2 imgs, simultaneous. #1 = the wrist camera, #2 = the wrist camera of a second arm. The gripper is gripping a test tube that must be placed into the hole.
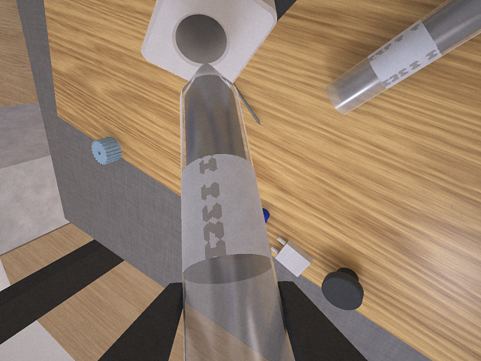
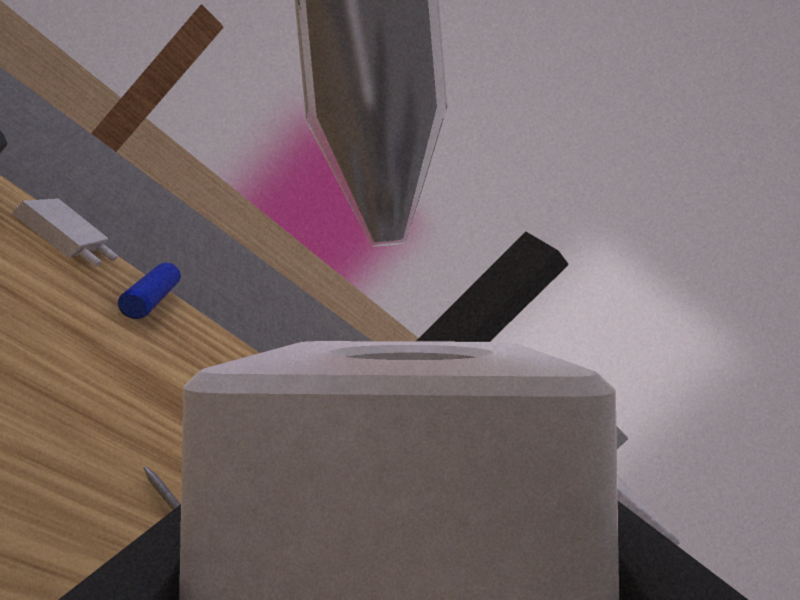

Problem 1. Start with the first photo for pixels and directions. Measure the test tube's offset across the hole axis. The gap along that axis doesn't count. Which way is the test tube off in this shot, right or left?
It's off to the right.
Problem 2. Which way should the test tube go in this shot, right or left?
It should go left.
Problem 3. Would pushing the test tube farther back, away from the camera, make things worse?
Yes
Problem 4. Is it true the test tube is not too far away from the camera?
No
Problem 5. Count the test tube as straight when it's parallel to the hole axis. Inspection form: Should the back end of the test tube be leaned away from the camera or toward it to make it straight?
The back end should be leaned 2.7° away from the camera.
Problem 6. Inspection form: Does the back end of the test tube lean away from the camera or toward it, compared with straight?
The back end leans 2.7° toward the camera.
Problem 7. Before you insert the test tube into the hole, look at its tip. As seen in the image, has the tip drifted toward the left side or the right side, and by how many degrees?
The left side, 6.4 degrees
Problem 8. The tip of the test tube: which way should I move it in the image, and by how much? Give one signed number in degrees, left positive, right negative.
-6.4°
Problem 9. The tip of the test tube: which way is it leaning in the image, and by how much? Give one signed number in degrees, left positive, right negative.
6.4°
